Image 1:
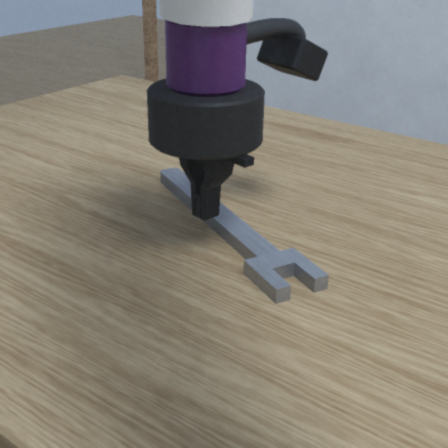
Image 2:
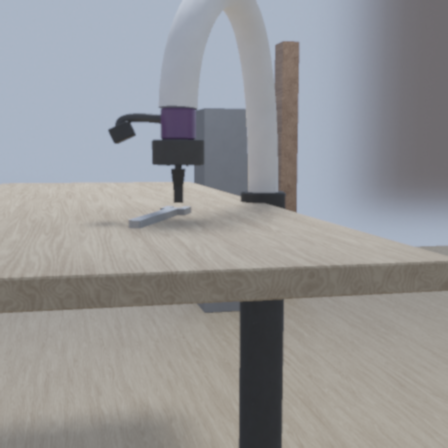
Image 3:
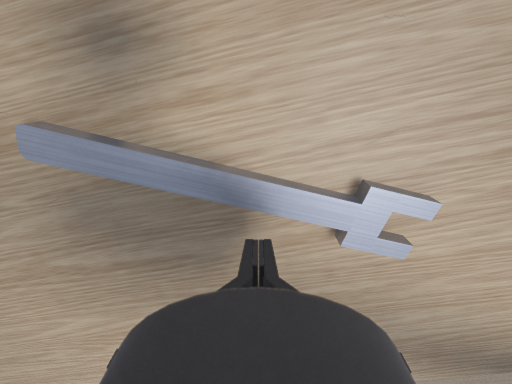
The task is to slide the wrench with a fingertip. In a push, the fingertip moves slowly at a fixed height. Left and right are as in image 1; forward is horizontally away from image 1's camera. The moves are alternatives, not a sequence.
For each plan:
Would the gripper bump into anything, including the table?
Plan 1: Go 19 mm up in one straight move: No
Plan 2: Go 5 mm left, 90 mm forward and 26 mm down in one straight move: Yes
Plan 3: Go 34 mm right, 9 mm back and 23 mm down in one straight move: Yes
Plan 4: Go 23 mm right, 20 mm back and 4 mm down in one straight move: No
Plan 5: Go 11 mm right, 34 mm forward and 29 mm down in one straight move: Yes
